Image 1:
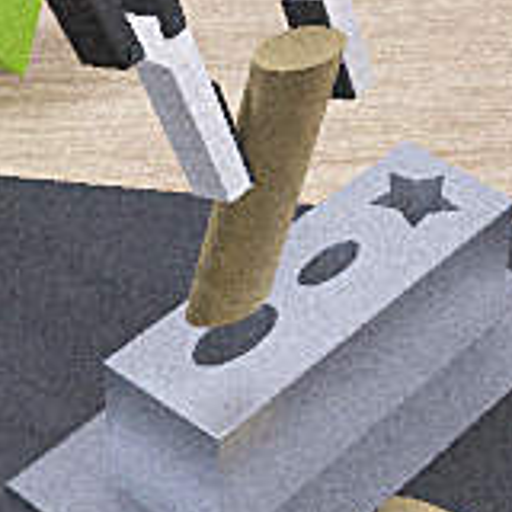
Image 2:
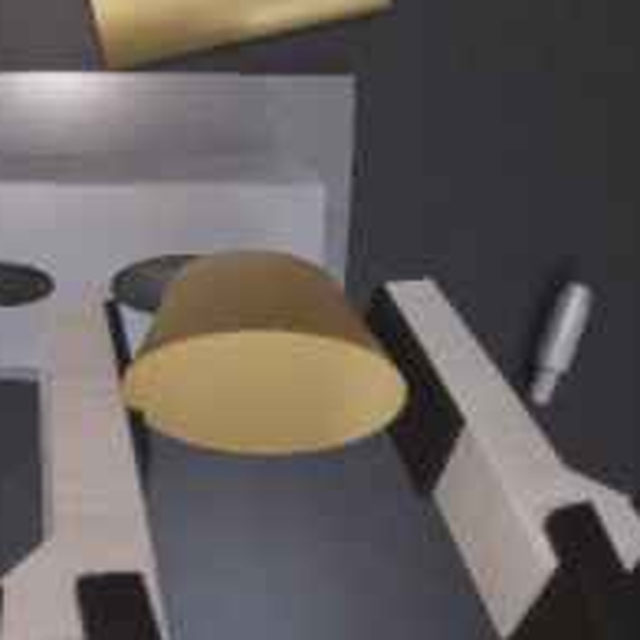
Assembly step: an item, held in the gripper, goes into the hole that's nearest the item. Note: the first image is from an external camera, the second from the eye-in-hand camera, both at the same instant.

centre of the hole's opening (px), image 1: [235, 334]
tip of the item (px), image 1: [228, 301]
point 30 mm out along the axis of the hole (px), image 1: [236, 262]
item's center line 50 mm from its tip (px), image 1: [267, 165]
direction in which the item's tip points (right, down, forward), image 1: [-0.21, 0.75, 0.62]
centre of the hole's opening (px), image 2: [183, 286]
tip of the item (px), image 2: [252, 285]
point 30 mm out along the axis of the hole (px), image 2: [200, 322]
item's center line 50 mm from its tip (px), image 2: [258, 331]
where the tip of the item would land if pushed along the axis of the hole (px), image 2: [230, 257]
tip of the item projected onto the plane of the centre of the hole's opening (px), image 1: [227, 364]

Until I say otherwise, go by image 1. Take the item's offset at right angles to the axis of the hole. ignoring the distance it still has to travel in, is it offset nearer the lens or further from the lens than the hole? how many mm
nearer the lens, 13.4 mm

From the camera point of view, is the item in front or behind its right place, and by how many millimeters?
In front, 13.4 mm

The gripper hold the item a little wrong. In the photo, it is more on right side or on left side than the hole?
Left side

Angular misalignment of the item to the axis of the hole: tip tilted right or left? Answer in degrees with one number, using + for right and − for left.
-12.0

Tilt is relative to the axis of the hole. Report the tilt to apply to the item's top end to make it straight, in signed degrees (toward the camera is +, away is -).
+4.0°

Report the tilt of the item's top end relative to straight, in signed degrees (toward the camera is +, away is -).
-4.0°
